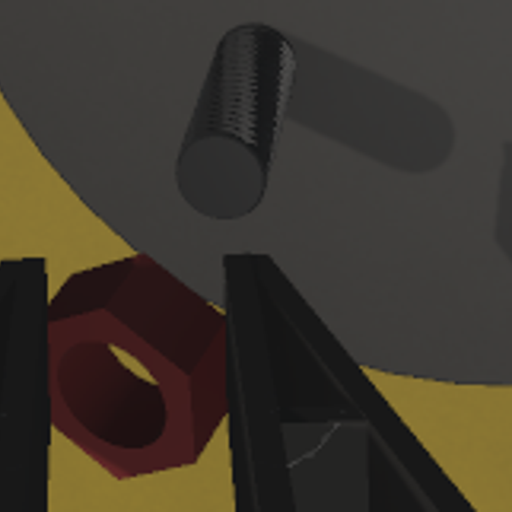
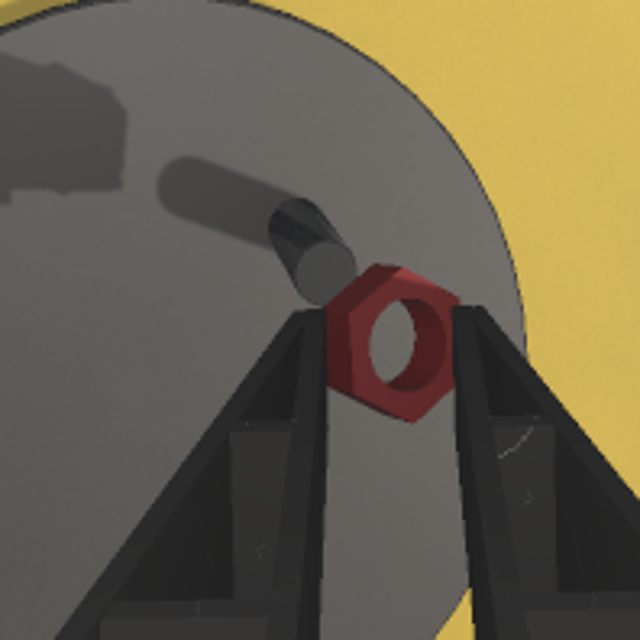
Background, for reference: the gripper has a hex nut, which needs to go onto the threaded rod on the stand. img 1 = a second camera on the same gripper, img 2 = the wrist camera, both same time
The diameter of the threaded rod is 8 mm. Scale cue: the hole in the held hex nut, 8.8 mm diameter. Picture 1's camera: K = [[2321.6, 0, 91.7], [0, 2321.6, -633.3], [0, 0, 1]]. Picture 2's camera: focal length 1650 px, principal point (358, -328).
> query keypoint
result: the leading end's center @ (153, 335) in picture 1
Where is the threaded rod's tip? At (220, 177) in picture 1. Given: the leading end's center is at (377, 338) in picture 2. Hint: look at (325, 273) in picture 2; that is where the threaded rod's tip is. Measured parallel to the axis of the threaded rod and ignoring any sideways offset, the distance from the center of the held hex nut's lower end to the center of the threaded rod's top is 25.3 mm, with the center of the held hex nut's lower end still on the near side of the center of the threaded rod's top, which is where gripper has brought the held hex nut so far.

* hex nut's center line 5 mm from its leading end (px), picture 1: (122, 378)
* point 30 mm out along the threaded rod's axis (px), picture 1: (159, 373)
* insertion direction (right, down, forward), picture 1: [0.20, -0.13, 0.97]
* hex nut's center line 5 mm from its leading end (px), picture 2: (400, 343)
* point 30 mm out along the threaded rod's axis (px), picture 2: (374, 351)
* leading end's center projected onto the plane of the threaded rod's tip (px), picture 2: (336, 274)
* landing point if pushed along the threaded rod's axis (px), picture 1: (205, 175)

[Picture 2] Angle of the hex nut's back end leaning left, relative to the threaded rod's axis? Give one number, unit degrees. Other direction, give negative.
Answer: -16

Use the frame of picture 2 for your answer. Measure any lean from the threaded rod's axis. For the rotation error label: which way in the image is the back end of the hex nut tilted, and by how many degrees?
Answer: Right, 16°

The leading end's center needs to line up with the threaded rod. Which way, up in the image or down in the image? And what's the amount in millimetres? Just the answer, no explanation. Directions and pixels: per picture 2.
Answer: 0.1 mm up

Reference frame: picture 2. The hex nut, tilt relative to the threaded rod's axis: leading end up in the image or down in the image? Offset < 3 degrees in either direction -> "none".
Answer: down

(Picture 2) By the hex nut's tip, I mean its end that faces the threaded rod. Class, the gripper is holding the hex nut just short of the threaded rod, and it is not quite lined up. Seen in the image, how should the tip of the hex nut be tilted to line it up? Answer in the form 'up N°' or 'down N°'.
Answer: up 10°

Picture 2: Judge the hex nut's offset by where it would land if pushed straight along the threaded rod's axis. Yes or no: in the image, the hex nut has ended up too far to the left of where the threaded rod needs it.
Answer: No

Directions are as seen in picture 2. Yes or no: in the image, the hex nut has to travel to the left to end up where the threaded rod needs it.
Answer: Yes

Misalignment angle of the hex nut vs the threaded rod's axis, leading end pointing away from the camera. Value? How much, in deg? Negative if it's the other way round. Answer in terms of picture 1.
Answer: -14

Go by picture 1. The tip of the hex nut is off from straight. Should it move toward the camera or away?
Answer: away
